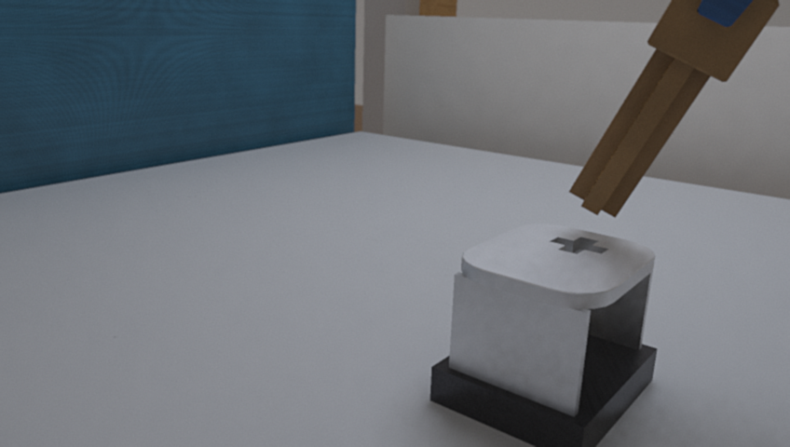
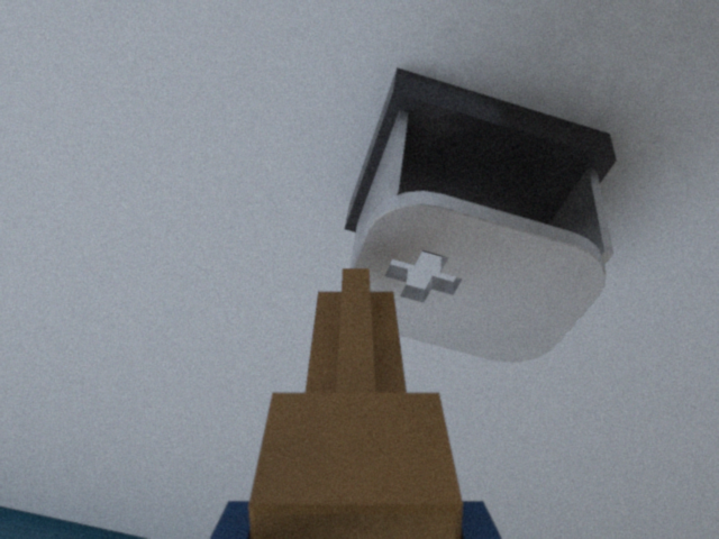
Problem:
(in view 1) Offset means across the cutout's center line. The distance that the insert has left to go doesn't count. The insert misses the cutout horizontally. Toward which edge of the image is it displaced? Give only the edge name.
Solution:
right
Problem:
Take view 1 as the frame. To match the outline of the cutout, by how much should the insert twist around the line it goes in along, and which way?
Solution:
Clockwise, 16°.
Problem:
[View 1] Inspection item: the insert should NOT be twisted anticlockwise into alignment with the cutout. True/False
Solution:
True
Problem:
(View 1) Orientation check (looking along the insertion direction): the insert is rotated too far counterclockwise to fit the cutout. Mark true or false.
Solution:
True
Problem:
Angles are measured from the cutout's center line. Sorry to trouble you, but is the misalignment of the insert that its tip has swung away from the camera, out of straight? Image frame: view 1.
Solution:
Yes
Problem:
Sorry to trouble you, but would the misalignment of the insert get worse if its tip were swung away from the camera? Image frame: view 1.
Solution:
Yes
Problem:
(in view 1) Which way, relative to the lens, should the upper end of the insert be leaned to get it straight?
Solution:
Away from the lens
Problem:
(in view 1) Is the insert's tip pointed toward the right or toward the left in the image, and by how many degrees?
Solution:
Toward the left, 23°
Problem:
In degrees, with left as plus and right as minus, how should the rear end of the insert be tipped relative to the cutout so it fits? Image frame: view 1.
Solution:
+23°
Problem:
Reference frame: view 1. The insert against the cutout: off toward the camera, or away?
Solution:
away
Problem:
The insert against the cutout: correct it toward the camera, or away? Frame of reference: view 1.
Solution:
toward the camera
